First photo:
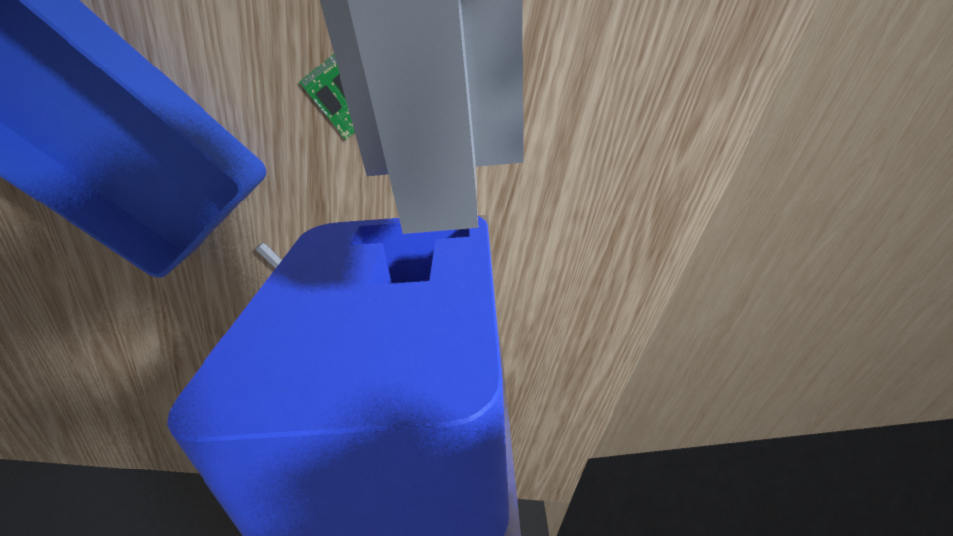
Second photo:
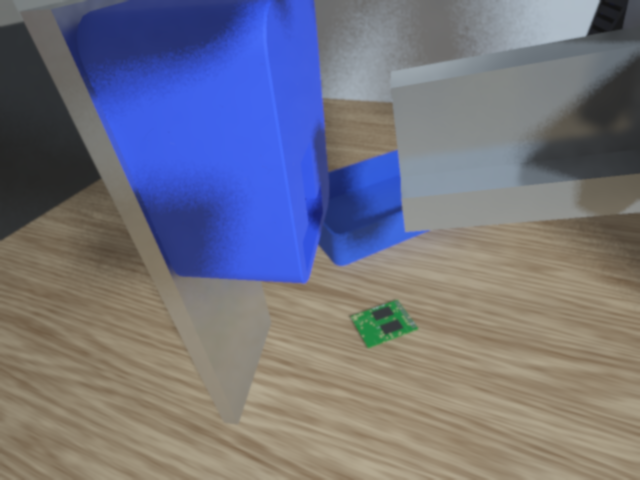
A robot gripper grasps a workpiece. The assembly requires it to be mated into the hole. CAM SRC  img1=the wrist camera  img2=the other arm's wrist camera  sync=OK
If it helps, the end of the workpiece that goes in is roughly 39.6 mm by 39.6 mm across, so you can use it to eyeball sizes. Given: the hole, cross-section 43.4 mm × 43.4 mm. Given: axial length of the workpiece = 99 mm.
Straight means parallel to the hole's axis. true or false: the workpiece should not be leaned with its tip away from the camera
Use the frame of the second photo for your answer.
true
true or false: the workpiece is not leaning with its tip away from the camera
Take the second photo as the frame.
false
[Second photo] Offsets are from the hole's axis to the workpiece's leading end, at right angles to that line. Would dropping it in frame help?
Yes
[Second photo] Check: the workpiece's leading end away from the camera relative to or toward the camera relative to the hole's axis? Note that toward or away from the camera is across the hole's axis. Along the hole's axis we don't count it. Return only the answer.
Toward
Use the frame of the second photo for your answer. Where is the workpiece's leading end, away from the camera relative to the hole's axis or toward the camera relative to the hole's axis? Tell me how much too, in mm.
Toward, 33 mm
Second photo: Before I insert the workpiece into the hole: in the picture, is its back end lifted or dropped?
Lifted
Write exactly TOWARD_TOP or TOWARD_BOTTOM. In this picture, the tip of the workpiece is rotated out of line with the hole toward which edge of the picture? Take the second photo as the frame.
TOWARD_BOTTOM
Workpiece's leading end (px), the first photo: x=444, y=183
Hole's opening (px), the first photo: x=407, y=248
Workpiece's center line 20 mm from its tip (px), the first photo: x=431, y=96
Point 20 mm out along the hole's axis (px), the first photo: x=397, y=195
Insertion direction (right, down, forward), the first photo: [0.07, 0.85, 0.52]
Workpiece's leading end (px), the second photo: x=398, y=143
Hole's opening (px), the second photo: x=311, y=199
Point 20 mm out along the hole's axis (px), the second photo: x=358, y=200
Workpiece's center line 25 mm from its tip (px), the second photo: x=482, y=132
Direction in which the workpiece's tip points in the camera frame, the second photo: [-0.97, 0.08, 0.23]
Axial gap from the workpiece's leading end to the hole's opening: 35 mm
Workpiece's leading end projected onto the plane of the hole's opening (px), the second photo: x=291, y=144
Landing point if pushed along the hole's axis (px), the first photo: x=457, y=301
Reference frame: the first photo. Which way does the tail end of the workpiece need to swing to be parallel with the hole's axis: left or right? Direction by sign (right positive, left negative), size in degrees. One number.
2
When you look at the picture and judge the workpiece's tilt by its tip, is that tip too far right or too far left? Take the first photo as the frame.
The tip is too far right.
